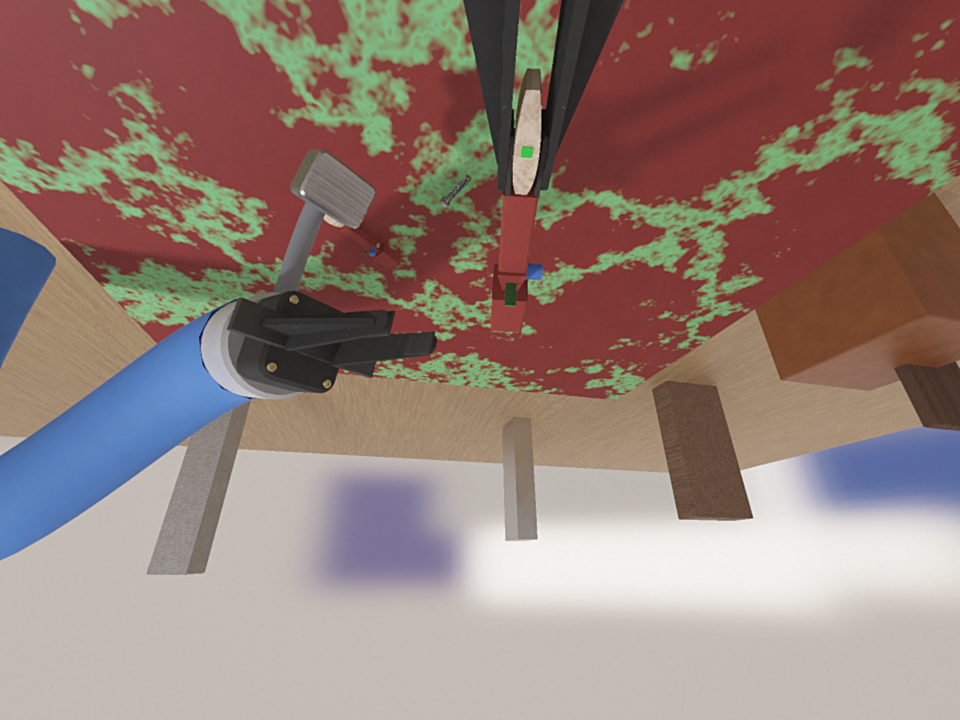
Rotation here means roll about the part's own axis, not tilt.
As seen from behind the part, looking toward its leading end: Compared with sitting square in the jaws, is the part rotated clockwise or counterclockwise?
clockwise

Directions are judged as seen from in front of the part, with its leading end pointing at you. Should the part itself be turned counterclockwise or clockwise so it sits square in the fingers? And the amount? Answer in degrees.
clockwise, 4°

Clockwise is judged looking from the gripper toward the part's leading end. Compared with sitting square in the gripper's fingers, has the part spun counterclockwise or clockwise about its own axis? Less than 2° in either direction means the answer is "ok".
clockwise
